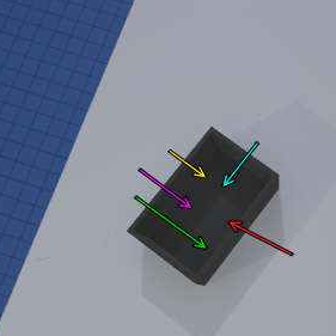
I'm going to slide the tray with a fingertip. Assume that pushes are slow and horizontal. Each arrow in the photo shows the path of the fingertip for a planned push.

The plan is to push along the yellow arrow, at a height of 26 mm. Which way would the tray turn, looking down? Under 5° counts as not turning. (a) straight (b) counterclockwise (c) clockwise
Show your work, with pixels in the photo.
The push goes from (169, 151) to (204, 176).
In the photo, it goes mostly right.
The center of mass is at (208, 209).
The push's line passes above the center of mass.
Pushing right, above the center of mass, turns it clockwise.
Answer: c
